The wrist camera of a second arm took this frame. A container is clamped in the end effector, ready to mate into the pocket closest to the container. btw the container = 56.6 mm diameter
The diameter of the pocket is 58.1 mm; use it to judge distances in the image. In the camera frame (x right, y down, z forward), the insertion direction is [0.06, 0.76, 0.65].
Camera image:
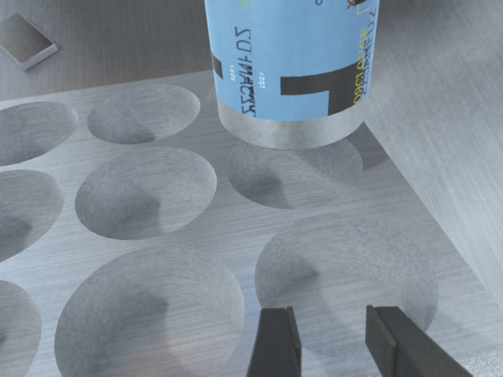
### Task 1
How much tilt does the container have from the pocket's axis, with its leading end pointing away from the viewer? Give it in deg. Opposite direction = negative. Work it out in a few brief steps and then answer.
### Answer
Leading end at (291, 110)
30 mm back along its center line: (291, 36)
If it were straight, that would be at (291, 36)
The difference has a component of 0.0 px toward the viewer
At about 1.16 px/mm, that's 0.0 / 1.16 = 0.0 mm
Its rear end leans asin(0.0 / 30) = 0° that way
So: 0
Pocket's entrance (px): (293, 162)
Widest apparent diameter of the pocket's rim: 137 px
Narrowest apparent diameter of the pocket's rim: 84 px
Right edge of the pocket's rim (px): (362, 161)
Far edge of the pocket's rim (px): (292, 125)
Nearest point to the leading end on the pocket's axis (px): (292, 110)
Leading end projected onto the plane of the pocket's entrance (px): (291, 162)
